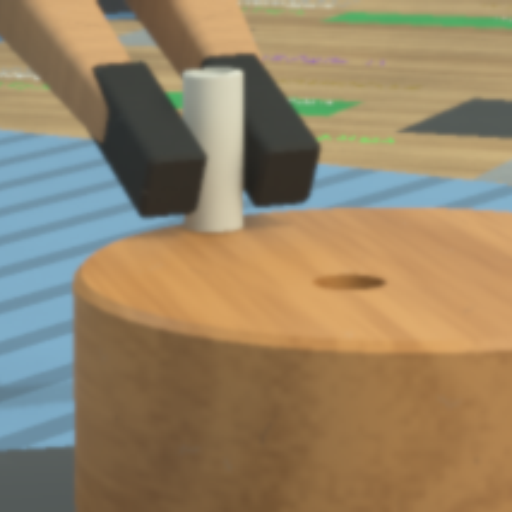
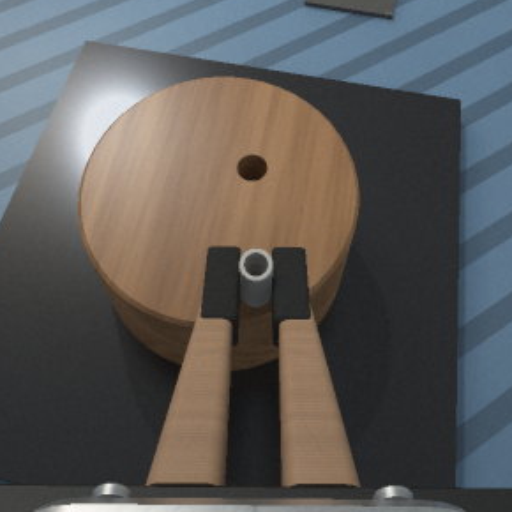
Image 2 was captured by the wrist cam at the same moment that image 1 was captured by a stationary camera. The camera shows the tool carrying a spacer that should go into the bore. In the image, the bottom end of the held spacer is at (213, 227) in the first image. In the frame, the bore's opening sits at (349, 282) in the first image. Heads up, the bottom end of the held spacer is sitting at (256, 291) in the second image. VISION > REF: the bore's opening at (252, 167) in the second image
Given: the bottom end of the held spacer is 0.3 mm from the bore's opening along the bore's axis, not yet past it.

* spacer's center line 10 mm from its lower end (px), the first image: (212, 129)
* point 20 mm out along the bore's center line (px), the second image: (251, 118)
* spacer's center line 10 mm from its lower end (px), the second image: (256, 275)
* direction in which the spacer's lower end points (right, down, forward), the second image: [-0.01, 0.57, 0.82]
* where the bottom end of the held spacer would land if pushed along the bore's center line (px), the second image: (256, 292)
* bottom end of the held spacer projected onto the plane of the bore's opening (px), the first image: (213, 229)

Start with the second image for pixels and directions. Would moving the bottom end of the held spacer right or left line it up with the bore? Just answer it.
left

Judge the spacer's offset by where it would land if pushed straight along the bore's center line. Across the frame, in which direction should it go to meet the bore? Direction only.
left

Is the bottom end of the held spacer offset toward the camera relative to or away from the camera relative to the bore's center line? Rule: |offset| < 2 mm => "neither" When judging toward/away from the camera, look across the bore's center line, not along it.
toward

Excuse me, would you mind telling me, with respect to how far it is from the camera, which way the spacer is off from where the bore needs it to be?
Too near the camera

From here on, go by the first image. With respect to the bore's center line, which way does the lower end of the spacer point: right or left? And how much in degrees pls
1° right

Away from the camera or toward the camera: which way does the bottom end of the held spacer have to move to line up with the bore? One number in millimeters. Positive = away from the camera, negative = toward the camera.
-25
